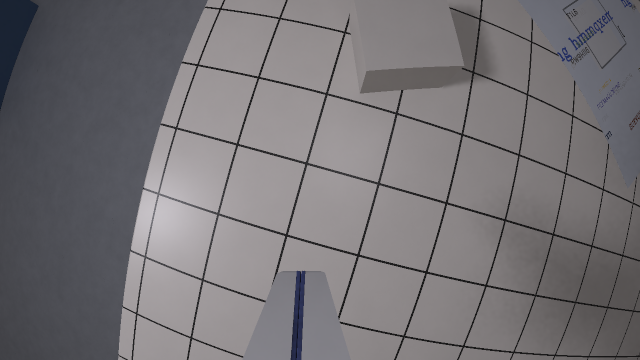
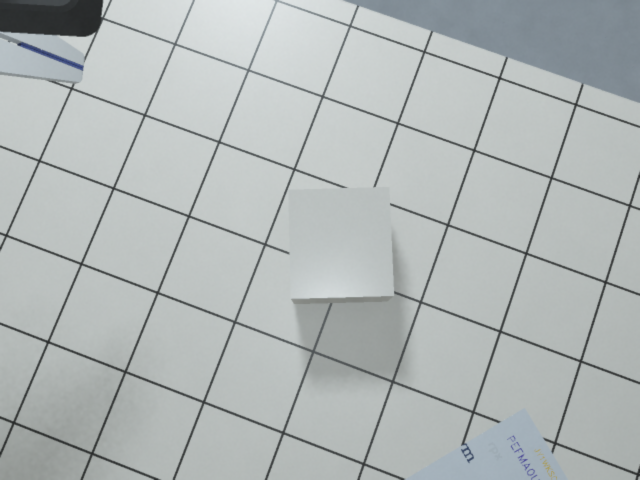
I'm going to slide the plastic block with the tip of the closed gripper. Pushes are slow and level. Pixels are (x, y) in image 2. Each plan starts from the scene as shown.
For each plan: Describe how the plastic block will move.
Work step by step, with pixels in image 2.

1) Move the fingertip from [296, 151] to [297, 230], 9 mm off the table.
Center of mass: [339, 247]
Looking along the push, its line passes 28 mm right of the center of mass.
Pushing on the right turns it counterclockwise.
Answer: It slides, and turns counterclockwise by about 25° (seen from above).

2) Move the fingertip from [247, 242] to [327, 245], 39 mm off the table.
Center of mass: [339, 247]
Looking along the push, its line passes 1 mm right of the center of mass.
That leaves almost no lever to turn it.
Answer: It slides along with almost no turn.

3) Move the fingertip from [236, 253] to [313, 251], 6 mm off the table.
Center of mass: [339, 247]
Looking along the push, its line passes 1 mm left of the center of mass.
That leaves almost no lever to turn it.
Answer: It slides along with almost no turn.
